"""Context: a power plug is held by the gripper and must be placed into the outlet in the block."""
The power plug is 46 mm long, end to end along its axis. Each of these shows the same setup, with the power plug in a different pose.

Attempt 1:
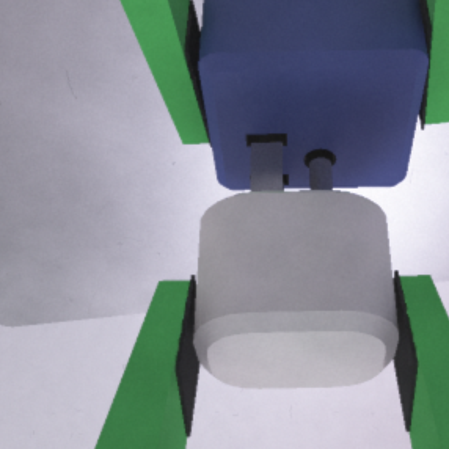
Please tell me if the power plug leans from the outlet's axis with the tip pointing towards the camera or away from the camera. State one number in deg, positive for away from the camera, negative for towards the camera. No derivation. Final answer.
0
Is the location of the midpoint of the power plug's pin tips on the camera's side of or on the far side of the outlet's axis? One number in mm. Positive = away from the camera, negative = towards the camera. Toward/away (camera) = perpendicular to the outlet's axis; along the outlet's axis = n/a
0.0
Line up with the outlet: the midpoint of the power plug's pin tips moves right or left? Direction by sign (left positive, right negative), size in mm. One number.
0.0

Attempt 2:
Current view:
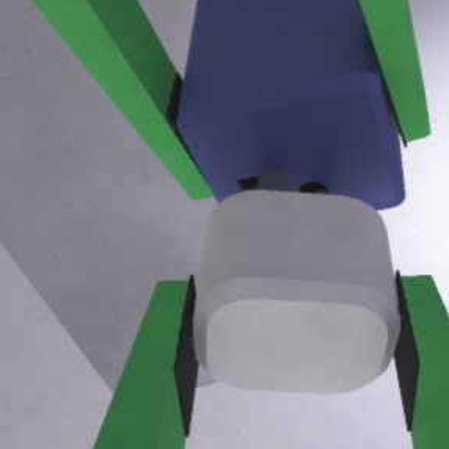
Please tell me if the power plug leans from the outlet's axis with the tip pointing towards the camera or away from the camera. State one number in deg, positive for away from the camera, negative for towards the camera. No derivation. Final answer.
+10
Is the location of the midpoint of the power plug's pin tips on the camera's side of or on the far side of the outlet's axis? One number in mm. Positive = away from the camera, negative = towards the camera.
-2.1
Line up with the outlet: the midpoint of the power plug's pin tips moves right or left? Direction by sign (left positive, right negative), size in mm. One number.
+1.5

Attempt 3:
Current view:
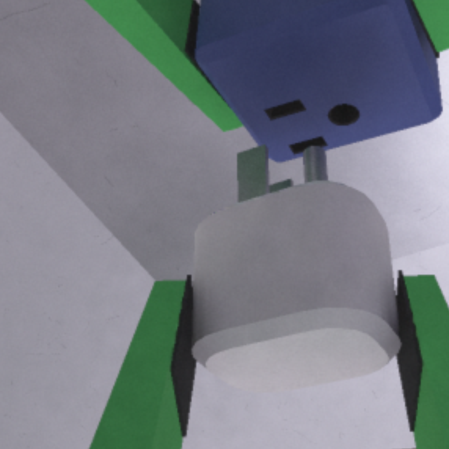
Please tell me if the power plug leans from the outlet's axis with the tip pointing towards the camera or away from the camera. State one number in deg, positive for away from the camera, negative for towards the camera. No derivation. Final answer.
0
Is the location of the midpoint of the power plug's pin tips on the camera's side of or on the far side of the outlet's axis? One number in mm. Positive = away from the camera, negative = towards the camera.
-1.6
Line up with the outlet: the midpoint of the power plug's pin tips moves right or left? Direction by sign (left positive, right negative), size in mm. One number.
-6.4

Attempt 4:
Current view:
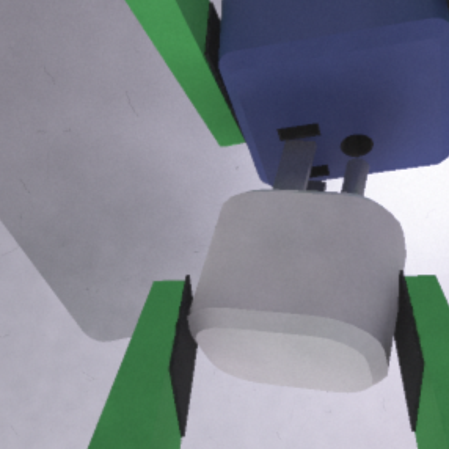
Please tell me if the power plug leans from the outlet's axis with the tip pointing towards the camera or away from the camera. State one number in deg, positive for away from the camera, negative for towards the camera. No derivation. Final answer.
-1
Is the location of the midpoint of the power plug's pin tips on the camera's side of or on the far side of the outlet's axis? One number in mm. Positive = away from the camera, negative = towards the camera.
+1.9
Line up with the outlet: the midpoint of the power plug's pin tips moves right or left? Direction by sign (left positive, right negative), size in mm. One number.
+0.3

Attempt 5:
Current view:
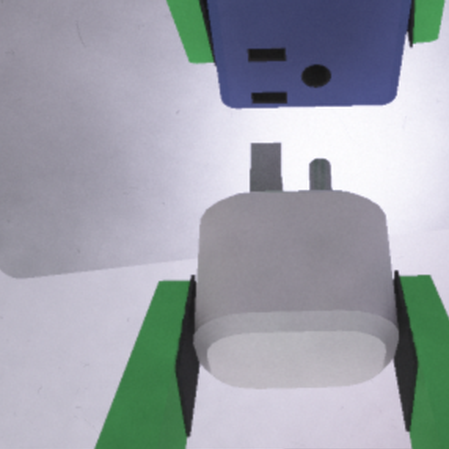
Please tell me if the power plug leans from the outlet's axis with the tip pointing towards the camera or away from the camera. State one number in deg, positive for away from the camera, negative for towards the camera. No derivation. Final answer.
0
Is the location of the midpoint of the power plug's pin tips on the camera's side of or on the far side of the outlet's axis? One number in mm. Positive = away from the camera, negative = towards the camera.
0.0
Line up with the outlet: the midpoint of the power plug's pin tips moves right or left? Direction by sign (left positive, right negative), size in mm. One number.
-0.2

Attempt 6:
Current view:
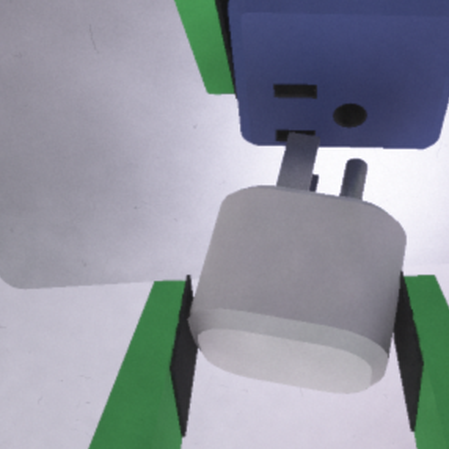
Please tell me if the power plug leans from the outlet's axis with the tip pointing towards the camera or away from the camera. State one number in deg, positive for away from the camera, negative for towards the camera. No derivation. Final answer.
-3
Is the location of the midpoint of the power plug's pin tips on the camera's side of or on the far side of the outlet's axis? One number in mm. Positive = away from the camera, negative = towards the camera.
+7.4
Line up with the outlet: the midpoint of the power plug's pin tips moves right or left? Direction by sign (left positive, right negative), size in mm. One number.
+1.9

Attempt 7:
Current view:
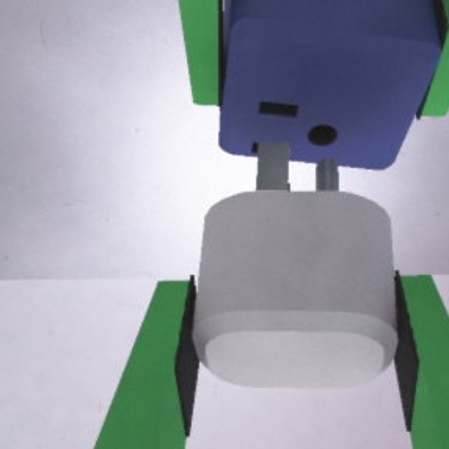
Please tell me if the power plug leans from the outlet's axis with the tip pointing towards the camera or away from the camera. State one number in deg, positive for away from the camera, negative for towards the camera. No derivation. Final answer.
0
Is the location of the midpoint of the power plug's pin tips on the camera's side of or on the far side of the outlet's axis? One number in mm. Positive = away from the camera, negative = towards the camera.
-3.2
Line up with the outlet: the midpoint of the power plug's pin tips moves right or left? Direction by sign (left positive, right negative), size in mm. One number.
+0.4

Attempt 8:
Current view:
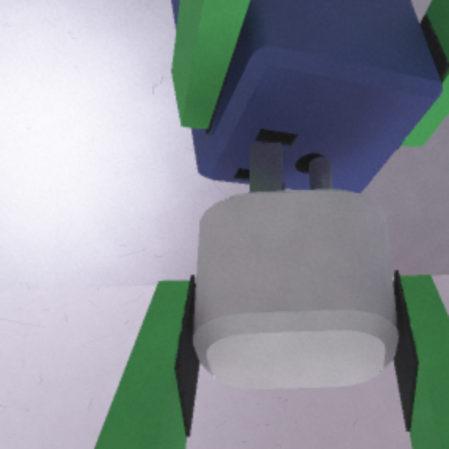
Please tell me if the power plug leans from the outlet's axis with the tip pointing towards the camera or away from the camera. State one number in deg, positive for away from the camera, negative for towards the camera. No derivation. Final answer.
+5
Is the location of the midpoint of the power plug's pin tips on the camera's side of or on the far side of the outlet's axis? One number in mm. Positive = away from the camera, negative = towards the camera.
-1.9
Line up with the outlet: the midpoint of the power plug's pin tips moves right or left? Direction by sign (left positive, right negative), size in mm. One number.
+1.0
